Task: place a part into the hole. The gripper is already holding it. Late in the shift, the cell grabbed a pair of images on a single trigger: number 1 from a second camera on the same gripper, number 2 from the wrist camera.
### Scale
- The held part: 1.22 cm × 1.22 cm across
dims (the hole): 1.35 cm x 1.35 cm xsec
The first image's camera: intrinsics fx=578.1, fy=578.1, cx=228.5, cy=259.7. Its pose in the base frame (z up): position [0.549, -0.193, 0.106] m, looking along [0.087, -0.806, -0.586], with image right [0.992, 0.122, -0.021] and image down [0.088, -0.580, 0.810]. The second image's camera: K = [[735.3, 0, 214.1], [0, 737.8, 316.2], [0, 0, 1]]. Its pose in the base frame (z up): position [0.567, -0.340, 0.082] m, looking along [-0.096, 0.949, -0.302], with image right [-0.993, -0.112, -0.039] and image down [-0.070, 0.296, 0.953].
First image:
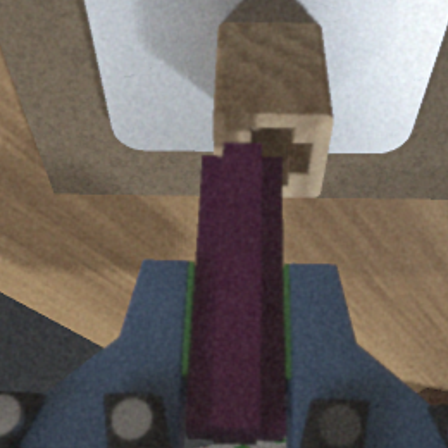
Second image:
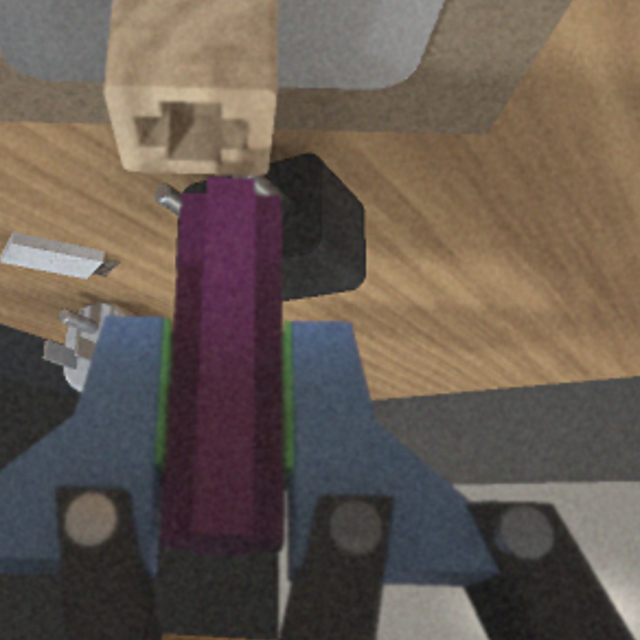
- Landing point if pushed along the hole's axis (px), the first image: (242, 136)
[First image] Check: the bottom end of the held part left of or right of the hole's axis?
Left
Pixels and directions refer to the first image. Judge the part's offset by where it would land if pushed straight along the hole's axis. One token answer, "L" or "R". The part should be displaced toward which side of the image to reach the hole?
R
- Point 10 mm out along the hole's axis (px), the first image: (271, 202)
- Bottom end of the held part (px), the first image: (241, 167)
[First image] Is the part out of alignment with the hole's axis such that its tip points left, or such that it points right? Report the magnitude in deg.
Right, 1.0°
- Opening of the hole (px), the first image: (270, 158)
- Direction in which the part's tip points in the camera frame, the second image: [0.03, -0.89, 0.45]
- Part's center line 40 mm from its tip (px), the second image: (222, 536)
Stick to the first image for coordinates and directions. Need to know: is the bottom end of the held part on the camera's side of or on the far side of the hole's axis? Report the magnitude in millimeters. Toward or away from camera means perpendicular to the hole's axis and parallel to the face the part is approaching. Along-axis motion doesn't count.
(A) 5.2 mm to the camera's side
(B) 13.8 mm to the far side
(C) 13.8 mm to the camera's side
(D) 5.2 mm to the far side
A
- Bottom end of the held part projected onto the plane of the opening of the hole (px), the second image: (232, 157)
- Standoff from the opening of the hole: 7.1 mm
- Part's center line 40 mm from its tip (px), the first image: (235, 429)
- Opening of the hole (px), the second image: (192, 135)
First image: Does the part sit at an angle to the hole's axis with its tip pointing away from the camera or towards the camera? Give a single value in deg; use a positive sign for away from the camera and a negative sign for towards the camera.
-9.1
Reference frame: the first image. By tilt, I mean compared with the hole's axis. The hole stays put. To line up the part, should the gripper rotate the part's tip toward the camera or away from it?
Rotate the tip 9.1° away from the camera.
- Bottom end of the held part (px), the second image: (230, 207)
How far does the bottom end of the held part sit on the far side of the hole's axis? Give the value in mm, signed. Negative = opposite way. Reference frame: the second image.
4.8
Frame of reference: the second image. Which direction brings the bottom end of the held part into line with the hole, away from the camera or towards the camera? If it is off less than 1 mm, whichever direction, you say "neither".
Towards
